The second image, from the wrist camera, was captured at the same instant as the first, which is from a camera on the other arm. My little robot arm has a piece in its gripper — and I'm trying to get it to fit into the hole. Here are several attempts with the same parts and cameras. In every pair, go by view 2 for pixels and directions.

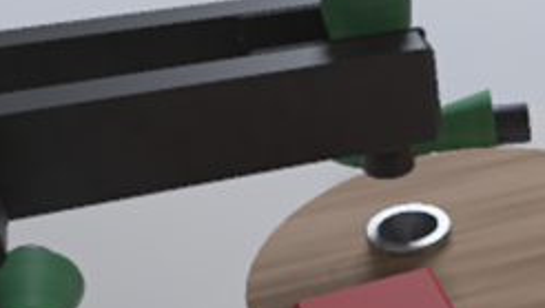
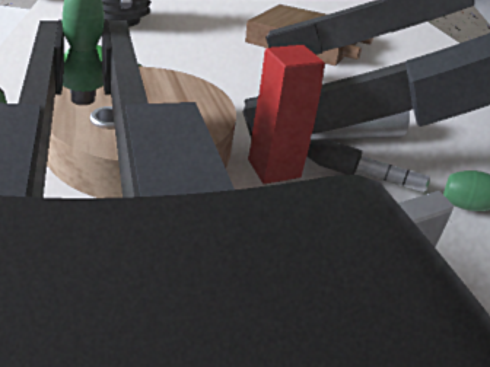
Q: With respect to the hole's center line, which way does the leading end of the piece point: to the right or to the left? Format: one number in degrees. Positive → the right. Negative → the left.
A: 0

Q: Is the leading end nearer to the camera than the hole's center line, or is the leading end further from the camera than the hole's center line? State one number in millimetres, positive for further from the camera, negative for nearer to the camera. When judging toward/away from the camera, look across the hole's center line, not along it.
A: -1

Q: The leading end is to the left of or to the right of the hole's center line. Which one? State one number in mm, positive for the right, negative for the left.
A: -10

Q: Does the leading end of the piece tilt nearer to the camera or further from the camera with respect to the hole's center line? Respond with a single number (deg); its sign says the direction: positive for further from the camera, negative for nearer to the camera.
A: 0

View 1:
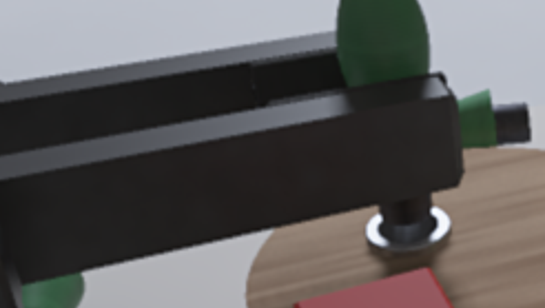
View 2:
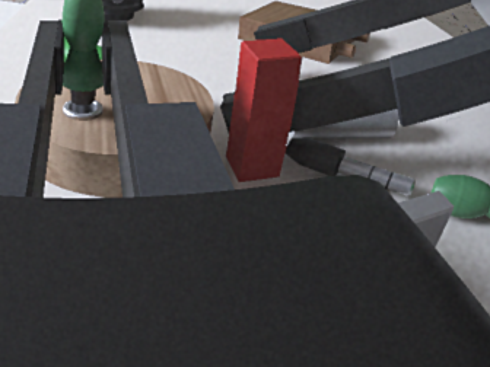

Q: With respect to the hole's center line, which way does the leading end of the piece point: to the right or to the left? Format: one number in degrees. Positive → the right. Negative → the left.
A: 0

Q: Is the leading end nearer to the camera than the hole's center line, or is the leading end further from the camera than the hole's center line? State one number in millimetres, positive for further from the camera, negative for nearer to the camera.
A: 0

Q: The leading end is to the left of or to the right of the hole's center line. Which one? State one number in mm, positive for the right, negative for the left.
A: 0

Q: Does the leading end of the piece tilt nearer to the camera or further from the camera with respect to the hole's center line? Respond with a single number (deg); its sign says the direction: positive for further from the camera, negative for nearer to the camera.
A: 0

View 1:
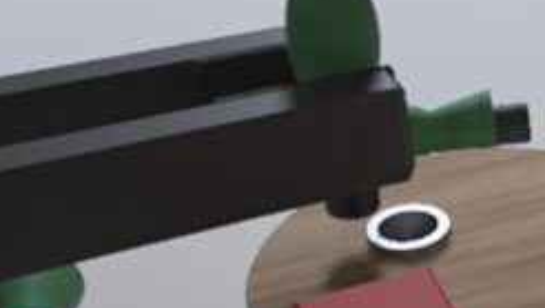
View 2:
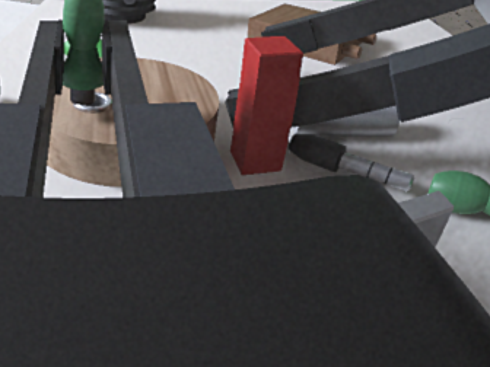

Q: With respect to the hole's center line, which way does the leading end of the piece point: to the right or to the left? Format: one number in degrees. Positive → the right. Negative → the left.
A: 0

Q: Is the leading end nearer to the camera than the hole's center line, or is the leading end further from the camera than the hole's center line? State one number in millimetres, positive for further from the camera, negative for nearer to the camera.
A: -8

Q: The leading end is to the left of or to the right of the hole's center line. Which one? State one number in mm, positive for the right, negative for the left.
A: -4

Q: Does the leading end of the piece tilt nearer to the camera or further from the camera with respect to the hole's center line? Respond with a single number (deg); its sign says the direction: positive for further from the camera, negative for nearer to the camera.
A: -2

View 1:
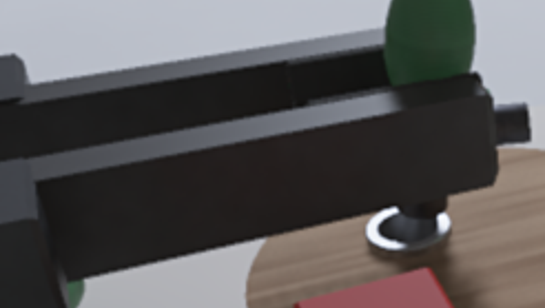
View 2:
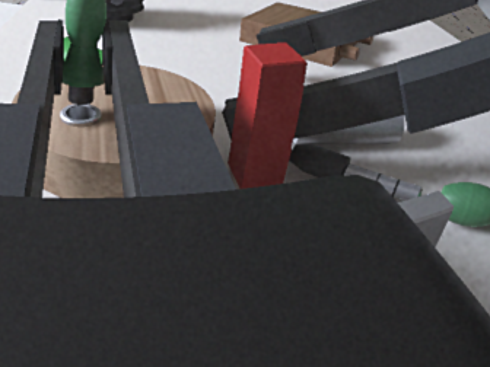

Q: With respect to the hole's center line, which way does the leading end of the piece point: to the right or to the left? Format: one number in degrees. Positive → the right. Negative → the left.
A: -3

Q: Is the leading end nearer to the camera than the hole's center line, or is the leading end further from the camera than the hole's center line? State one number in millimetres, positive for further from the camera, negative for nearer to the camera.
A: +3

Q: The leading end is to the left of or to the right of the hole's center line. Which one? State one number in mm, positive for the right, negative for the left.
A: 0

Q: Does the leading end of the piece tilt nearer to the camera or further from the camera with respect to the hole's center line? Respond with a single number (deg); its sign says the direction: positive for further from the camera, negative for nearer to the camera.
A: -8

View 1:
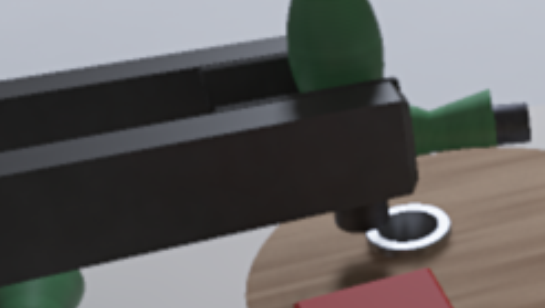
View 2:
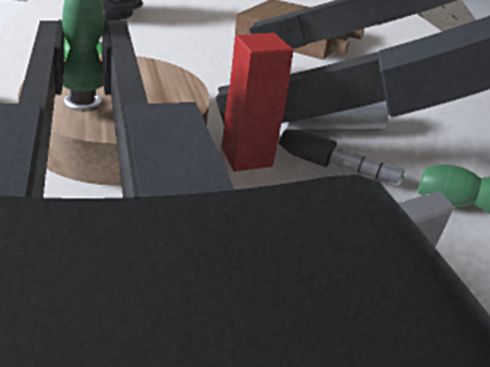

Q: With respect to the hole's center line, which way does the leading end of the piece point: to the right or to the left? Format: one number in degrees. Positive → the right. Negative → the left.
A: 0

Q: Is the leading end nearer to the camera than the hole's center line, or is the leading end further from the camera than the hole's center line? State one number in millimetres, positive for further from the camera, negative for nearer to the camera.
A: -7

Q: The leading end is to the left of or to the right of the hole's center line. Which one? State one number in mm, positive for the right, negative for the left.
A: 0

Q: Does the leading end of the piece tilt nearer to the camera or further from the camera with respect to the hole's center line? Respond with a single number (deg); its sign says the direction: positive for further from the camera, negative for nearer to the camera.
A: 0
